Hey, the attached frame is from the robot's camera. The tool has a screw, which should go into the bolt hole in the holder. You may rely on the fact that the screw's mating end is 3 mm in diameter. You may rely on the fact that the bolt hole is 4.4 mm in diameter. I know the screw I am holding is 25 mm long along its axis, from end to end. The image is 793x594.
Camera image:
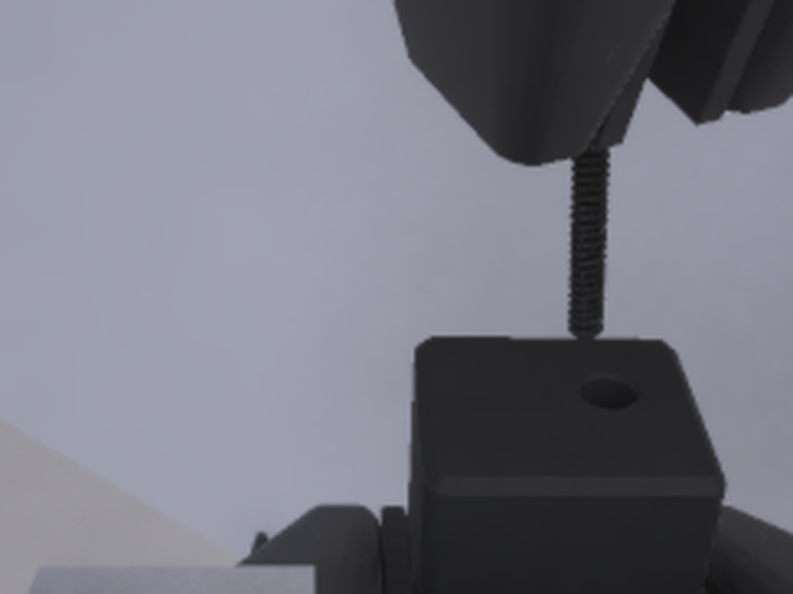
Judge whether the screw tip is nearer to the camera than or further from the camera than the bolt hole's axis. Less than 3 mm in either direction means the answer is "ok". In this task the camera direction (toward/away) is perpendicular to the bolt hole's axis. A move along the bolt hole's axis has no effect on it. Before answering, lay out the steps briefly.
Tip at [585, 330], bolt hole at [608, 390]
Gap along the axis ≈ 1.9 mm
Pushed straight in, it lands at [582, 349]
Its miss has a component of 36.7 px further from the camera
Scale that way ≈ 6.63 px/mm
Offset = 36.7 / 6.63 = 5.5 mm
Answer: Further
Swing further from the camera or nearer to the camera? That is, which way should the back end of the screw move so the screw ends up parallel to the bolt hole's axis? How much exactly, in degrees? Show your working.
Tip at [585, 330]
10 mm back along its center line: [588, 218]
If it were straight, that would be at [600, 219]
The difference has a component of 0.4 px further from the camera
At about 5.71 px/mm, that's 0.4 / 5.71 = 0.1 mm
Its back end leans asin(0.1 / 10) = 1° that way, so its tip points nearer to the camera
Answer: Nearer, 1°
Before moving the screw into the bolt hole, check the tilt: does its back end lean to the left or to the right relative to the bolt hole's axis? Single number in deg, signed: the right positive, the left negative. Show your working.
Tip at [585, 330]
10 mm back along its center line: [588, 218]
If it were straight, that would be at [600, 219]
The difference has a component of 11.8 px to the left
At about 12.98 px/mm, that's 11.8 / 12.98 = 0.9 mm
Its back end leans asin(0.9 / 10) = 5° that way, so its tip points to the right
Answer: -5
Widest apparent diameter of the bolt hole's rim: 56 px
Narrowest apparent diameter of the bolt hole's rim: 30 px
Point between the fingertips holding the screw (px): [601, 82]
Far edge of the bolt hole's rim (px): [610, 375]
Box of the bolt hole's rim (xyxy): [580, 375, 636, 406]
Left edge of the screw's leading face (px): [567, 329]
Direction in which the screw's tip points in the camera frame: [0.04, 0.82, 0.58]
